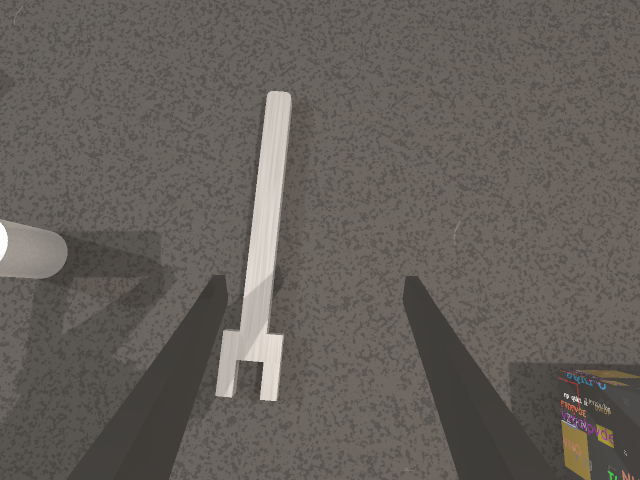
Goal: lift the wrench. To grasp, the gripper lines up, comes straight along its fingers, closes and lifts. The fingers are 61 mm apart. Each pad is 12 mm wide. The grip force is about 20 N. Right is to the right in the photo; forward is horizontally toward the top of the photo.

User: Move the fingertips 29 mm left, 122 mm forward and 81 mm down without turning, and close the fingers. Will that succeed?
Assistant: No

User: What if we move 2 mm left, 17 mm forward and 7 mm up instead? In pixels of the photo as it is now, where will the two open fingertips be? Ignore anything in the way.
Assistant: [218, 235] and [402, 236]

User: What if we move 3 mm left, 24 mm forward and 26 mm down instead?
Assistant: [238, 230] and [380, 231]

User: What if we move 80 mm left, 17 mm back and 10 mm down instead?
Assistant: [9, 335] and [179, 335]

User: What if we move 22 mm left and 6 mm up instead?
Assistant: [153, 286] and [341, 287]
